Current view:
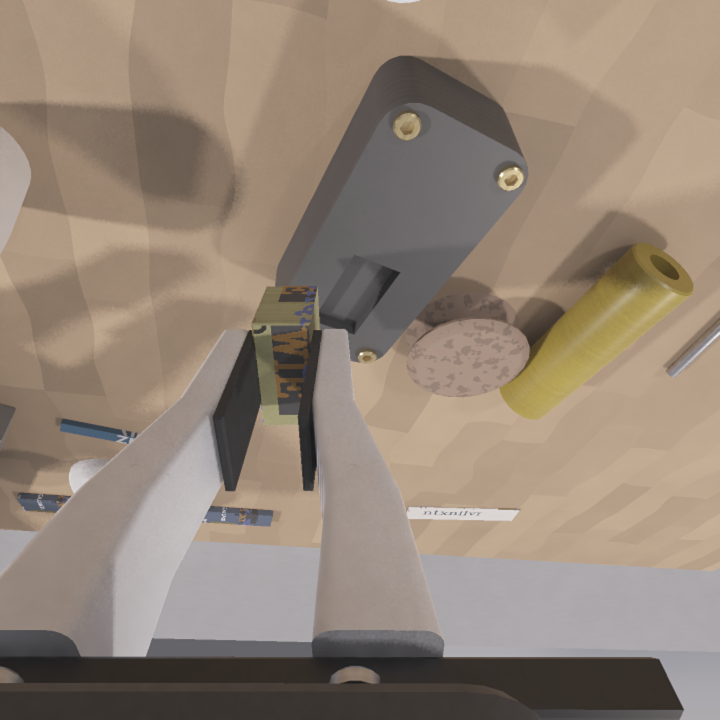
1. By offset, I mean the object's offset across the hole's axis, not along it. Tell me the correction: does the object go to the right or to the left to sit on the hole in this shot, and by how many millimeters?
To the right, 16 millimeters
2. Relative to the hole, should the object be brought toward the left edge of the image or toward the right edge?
It should be brought toward the right edge.
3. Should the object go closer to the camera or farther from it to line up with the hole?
Farther
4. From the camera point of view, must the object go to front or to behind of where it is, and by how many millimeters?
To behind, 3 mm
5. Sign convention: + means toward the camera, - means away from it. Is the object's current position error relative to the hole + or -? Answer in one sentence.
The error is +.
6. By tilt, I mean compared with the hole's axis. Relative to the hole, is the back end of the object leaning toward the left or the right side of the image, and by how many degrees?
Toward the left side, 3 degrees
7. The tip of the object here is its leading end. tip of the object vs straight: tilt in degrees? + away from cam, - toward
+21°
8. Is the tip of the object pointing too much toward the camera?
No
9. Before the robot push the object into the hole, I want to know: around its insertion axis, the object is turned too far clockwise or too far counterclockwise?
Too far counterclockwise
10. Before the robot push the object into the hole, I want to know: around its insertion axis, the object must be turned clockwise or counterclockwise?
Clockwise
